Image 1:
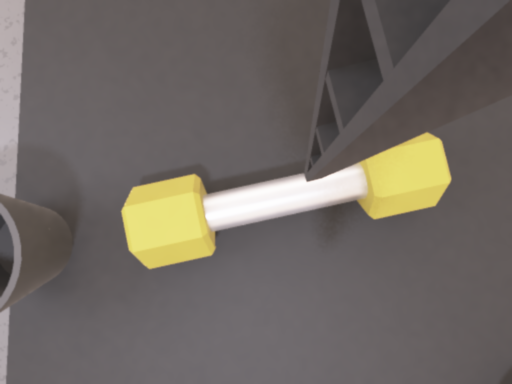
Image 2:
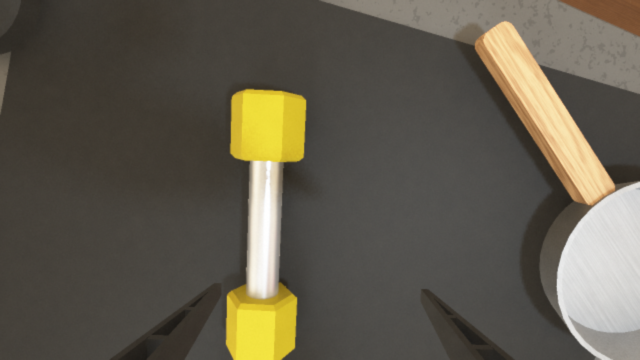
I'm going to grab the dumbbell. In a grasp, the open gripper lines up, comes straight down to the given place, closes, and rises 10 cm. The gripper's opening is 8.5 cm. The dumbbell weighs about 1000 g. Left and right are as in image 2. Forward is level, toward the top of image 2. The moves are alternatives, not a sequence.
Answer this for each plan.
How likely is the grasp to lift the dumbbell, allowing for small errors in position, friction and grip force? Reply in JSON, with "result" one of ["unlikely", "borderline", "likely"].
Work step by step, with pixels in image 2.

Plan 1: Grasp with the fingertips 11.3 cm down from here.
Open fingertips: (265, 225) and (379, 228)
Their height above the table: 2.0 cm
Way in: a finger hits the dumbbell at (261, 234).
Answer: {"result": "unlikely"}

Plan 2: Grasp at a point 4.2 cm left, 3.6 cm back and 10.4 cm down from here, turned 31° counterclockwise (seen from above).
Open fingertips: (215, 305) and (316, 251)
Their height above the table: 2.9 cm
Way in: clear.
The fingers overlap it by 0.9 cm from their tips.
They meet a corner or a slope.
That's too steep for friction to hold.
Answer: {"result": "unlikely"}

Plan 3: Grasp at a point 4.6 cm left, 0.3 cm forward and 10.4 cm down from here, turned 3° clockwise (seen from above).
Open fingertips: (198, 221) and (316, 230)
Their height above the table: 3.0 cm
Way in: clear.
The fingers overlap it by 0.5 cm from their tips.
They meet a corner or a slope.
That's too steep for friction to hold.
Answer: {"result": "unlikely"}

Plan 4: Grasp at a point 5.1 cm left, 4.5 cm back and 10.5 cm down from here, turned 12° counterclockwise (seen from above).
Open fingertips: (196, 300) and (309, 279)
Their height above the table: 2.9 cm
Way in: clear.
The fingers overlap it by 1.4 cm from their tips.
They meet a corner or a slope.
That's too steep for friction to hold.
Answer: {"result": "unlikely"}

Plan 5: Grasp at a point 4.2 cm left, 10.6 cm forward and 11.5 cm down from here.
Open fingertips: (204, 79) and (323, 81)
Their height above the table: 1.9 cm
Way in: clear.
Between the pads: nothing. They close 0.7 cm to the side of it.
Answer: {"result": "unlikely"}

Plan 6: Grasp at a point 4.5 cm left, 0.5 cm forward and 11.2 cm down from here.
Open fingertips: (203, 218) and (318, 221)
Their height above the table: 2.1 cm
Way in: clear.
The fingers overlap it by 1.4 cm from their tips.
Width at the pads: 2.3 cm
Once gripped, the pads press on it head-on.
Weight: about 1000 g
Center of mass: (264, 227), 0.5 cm horizontally from the middle of where it's gripped
The pads can hold that.
Answer: {"result": "likely"}
